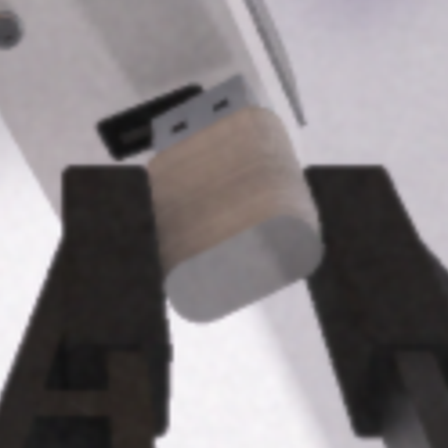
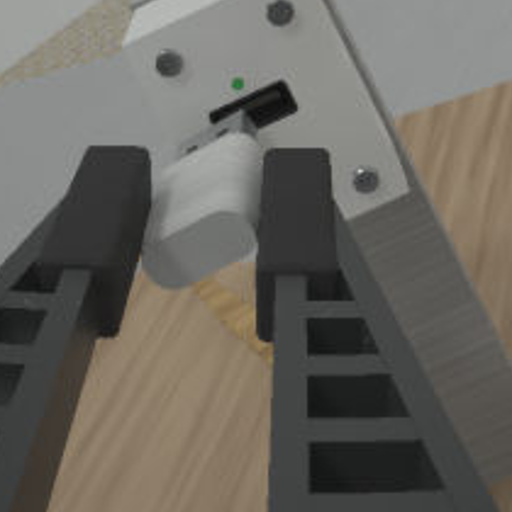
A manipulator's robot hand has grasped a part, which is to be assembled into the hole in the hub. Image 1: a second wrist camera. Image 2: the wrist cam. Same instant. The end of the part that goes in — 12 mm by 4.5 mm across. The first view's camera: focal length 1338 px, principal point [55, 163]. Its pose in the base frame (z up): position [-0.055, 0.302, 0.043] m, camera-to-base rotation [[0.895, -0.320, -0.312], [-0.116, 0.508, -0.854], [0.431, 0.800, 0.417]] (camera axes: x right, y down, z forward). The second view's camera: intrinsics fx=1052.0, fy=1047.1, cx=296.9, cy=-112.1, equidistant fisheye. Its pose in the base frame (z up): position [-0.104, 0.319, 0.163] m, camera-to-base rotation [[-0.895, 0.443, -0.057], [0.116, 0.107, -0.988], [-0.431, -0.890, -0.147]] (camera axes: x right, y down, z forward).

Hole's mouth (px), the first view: [155, 122]
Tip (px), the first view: [204, 111]
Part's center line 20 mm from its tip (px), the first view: [223, 191]
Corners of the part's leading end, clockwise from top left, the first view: [149, 120], [241, 70], [259, 101], [168, 149]
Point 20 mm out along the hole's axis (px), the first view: [159, 208]
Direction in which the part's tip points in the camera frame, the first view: [0.00, -0.45, 0.89]
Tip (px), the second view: [218, 137]
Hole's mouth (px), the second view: [253, 112]
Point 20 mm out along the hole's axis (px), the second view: [253, 161]
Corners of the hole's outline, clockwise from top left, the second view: [209, 115], [282, 82], [296, 109], [224, 141]
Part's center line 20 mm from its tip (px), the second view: [207, 195]
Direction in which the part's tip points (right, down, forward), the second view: [0.00, -0.18, 0.98]
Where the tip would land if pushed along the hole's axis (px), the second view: [218, 130]
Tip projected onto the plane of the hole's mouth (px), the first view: [203, 100]

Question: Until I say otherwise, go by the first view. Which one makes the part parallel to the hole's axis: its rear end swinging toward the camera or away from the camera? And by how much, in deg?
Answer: 2° away

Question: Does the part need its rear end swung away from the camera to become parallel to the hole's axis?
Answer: Yes

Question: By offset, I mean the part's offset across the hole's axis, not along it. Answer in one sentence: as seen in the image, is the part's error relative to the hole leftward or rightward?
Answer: Its error is rightward.

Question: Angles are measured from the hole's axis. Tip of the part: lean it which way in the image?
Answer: Right

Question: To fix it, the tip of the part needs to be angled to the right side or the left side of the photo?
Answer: It needs to be angled to the right side.

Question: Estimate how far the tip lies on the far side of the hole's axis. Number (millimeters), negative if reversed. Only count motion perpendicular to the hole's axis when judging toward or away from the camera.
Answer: -2.5

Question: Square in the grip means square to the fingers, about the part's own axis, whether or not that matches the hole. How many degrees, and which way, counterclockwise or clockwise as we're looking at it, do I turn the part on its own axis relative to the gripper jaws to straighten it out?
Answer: 31 degrees clockwise
